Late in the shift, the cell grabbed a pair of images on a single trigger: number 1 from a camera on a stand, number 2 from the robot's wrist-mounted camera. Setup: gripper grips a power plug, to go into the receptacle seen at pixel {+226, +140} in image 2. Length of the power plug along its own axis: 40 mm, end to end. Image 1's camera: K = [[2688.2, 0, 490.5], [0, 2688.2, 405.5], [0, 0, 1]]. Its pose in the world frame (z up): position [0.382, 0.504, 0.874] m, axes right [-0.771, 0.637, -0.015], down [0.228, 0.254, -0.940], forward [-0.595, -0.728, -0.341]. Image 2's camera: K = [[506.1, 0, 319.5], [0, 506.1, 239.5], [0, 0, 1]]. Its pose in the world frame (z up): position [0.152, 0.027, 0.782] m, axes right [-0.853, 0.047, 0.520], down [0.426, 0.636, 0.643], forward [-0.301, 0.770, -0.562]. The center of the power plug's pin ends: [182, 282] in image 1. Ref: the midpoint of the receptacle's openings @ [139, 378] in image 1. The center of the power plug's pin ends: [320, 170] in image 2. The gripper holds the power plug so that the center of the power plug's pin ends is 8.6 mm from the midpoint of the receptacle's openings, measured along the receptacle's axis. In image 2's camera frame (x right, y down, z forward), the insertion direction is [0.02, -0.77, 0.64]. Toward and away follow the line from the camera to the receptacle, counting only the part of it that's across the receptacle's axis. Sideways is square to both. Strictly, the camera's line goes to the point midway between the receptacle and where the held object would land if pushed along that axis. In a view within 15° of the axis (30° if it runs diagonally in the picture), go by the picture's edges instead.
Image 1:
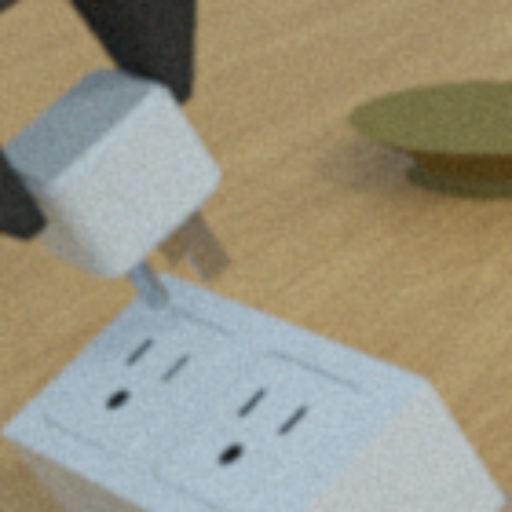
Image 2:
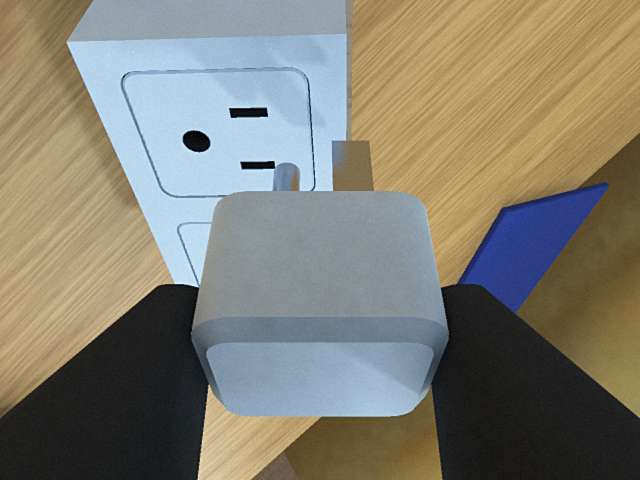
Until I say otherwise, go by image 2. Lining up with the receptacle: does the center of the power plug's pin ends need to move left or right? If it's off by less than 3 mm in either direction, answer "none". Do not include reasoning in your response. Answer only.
Left

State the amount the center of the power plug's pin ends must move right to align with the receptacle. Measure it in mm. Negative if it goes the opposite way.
-17.6

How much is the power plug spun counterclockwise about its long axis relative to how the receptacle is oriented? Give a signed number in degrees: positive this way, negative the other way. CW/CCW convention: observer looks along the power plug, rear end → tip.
-2.2

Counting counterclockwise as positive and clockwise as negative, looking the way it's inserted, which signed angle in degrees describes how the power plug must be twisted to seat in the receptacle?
2.2°

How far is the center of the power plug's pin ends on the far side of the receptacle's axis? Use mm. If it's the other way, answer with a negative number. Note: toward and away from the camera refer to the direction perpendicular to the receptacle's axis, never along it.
-3.3

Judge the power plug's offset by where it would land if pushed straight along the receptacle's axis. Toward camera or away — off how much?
3.3 mm toward the camera.

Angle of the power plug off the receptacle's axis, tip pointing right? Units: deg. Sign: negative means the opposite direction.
-0.9

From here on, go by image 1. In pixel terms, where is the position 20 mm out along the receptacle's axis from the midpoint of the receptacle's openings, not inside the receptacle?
[84, 304]

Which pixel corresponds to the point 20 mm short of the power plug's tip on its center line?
[130, 205]

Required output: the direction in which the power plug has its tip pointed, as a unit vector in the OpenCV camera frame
[0.42, 0.69, 0.60]

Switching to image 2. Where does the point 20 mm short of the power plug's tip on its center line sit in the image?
[320, 258]

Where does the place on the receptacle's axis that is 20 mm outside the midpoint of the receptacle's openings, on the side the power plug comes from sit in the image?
[210, 218]

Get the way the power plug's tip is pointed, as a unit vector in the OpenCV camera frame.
[0.00, -0.77, 0.64]

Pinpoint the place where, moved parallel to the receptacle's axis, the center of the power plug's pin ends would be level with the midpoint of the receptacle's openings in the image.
[320, 140]

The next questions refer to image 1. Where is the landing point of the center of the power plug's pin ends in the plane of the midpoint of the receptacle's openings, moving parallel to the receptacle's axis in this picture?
[204, 313]
